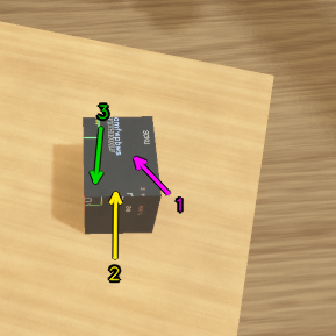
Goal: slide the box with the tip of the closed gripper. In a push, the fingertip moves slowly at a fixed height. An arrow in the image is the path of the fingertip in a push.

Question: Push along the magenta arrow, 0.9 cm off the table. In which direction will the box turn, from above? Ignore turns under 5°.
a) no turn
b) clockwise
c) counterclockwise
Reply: c
